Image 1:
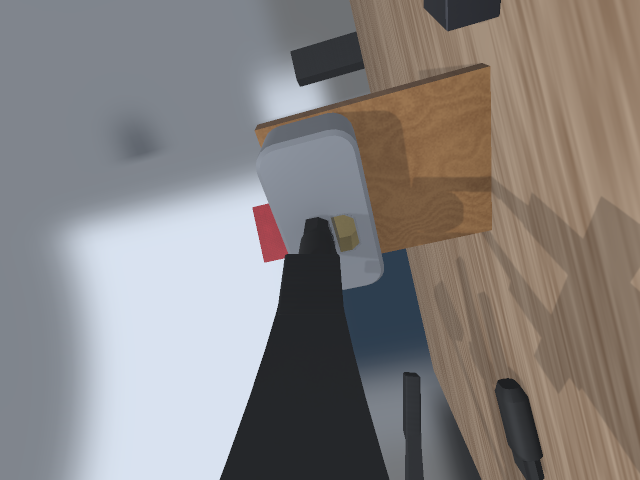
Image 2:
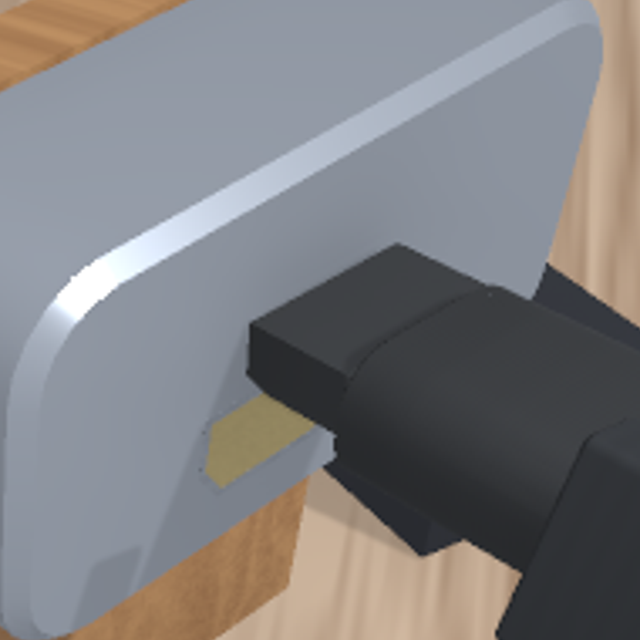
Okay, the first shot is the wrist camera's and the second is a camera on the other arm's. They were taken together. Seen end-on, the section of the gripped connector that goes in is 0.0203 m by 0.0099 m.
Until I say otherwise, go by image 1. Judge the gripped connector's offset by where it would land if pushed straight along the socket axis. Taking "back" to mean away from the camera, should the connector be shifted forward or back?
back

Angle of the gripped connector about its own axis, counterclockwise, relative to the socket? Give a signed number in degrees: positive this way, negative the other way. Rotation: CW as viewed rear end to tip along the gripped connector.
1

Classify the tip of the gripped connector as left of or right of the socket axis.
Left

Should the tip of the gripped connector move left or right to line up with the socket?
Right

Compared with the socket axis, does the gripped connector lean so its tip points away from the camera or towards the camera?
Towards

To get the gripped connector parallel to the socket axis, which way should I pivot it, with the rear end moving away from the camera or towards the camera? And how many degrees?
Towards, 4 deg
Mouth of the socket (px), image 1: (346, 233)
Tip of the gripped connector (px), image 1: (321, 234)
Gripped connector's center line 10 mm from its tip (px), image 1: (320, 247)
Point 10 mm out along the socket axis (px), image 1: (347, 245)
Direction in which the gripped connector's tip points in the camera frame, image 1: [0.06, -0.60, 0.79]
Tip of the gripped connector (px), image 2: (319, 323)
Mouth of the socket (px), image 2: (274, 420)
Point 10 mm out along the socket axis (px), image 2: (351, 467)
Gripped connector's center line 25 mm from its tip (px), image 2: (528, 434)
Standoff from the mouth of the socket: 1.1 mm
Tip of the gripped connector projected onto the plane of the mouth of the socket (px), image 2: (310, 318)
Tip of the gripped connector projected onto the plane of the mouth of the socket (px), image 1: (321, 232)
